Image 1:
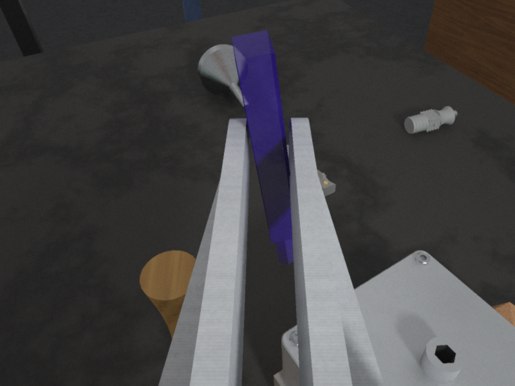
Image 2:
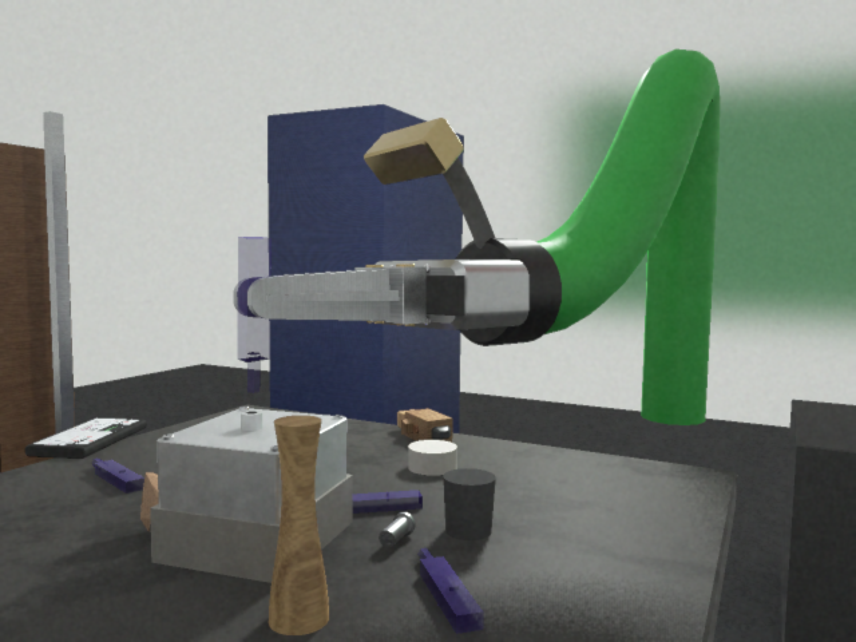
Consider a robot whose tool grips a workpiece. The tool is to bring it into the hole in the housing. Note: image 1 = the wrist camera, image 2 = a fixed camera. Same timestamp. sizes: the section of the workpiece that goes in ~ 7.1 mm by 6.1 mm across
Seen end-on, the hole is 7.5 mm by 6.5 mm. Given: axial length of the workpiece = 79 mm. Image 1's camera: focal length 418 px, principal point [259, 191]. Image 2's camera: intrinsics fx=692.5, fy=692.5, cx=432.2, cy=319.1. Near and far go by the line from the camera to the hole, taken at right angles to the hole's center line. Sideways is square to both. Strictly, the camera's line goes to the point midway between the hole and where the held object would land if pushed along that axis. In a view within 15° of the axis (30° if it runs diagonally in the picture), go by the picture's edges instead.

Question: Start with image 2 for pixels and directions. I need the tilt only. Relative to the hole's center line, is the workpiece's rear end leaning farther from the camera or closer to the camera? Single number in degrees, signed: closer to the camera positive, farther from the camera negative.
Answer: 5
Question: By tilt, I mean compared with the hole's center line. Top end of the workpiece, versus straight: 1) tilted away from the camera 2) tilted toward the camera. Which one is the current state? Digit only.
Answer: 2
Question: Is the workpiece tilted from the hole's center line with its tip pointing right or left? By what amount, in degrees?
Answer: 1 degree left
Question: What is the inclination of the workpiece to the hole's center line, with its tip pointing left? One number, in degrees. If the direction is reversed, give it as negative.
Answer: 1
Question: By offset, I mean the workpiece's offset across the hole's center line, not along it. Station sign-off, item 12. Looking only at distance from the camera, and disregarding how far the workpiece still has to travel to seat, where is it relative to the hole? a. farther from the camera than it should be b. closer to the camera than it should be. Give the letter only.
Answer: b
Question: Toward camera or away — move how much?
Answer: 60 mm away from the camera.
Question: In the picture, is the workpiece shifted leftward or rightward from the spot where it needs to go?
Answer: It's shifted rightward.
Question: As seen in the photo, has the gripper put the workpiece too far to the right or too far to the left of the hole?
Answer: It has put it too far to the right.
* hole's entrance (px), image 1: [445, 354]
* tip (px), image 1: [287, 256]
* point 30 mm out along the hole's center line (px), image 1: [470, 308]
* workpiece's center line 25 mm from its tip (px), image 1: [278, 207]
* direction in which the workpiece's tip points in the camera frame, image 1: [0.15, 0.73, 0.67]
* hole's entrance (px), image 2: [251, 412]
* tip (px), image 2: [253, 391]
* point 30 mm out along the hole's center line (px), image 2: [251, 363]
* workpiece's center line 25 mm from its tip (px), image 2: [253, 343]
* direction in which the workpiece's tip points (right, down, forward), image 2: [-0.06, 0.98, 0.18]
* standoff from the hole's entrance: 25 mm
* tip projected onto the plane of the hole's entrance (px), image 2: [253, 438]
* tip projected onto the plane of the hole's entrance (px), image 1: [287, 295]
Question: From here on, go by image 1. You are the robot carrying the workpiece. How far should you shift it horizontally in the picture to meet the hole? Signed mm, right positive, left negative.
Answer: +59 mm
